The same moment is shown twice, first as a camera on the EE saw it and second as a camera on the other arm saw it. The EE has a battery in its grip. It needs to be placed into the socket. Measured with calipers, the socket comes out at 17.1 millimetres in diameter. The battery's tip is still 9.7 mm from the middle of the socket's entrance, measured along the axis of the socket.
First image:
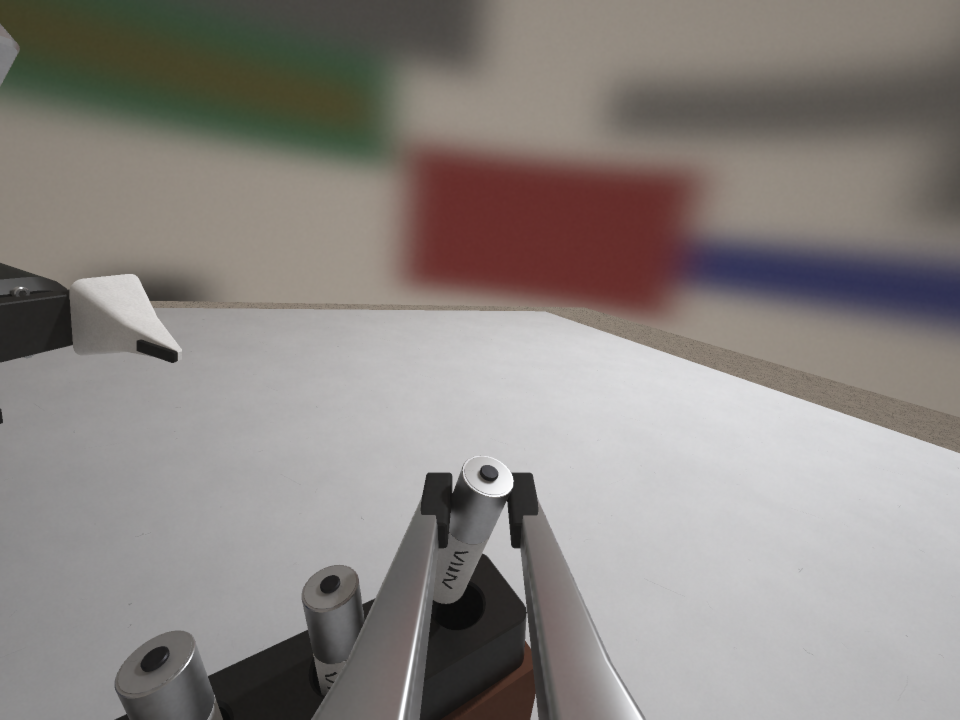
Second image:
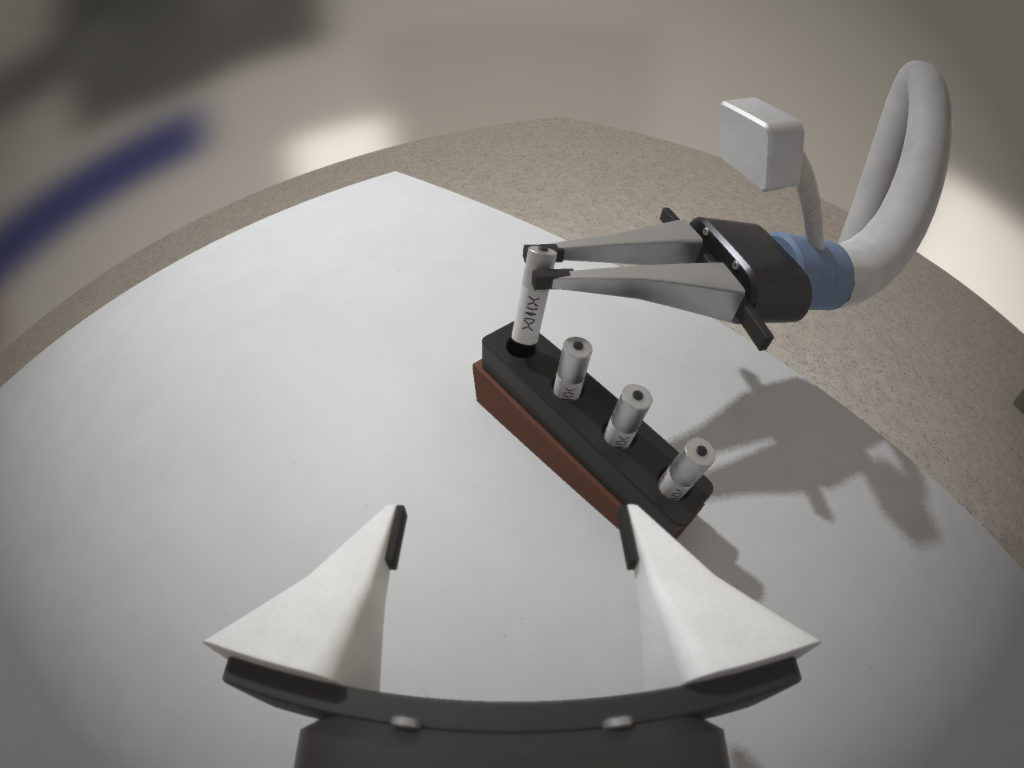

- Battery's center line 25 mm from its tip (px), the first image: (463, 533)
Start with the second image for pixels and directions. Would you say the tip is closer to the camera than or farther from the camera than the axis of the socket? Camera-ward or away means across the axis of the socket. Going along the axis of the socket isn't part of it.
Closer
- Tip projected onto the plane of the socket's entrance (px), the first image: (444, 603)
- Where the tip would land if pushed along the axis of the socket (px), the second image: (523, 351)
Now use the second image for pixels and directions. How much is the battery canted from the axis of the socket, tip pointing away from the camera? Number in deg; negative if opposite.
-18
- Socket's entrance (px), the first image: (457, 603)
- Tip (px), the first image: (443, 581)
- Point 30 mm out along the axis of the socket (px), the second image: (525, 305)
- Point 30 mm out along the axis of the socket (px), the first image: (455, 532)
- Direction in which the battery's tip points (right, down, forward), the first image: [-0.28, 0.83, 0.49]
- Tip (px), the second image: (524, 338)
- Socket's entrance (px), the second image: (521, 345)
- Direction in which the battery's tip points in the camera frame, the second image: [-0.17, 0.82, 0.54]
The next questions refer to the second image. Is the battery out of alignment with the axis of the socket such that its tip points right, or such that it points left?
Left
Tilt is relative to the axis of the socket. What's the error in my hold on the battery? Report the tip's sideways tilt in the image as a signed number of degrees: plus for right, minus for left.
-5°
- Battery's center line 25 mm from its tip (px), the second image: (533, 296)
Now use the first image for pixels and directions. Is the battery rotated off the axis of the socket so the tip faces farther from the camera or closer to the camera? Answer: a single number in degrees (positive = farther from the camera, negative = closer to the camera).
11
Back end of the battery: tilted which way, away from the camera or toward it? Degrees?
Toward the camera, 11°
